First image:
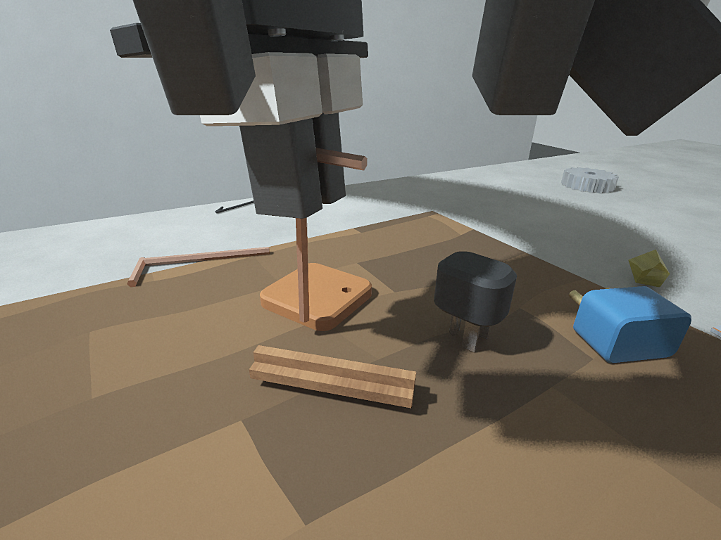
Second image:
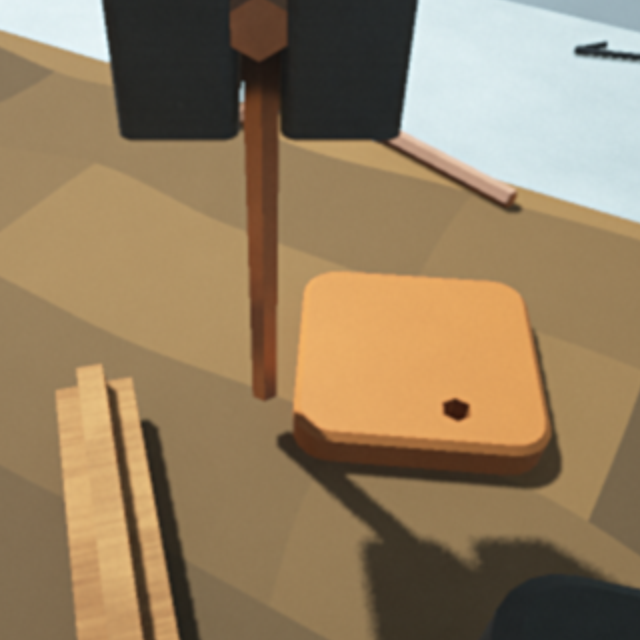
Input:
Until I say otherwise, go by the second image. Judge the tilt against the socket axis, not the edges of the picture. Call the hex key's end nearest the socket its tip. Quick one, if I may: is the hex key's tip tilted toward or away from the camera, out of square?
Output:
Away
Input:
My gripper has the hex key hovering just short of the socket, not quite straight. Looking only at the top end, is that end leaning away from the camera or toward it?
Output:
Toward the camera.
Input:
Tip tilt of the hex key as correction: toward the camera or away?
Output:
As correction, the tip should be tilted 2° toward the camera.
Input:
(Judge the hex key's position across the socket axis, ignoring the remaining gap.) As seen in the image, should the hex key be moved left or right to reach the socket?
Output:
Right
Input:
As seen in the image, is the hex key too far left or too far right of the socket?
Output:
Too far left
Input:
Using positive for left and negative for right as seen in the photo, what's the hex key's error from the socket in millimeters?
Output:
+35 mm
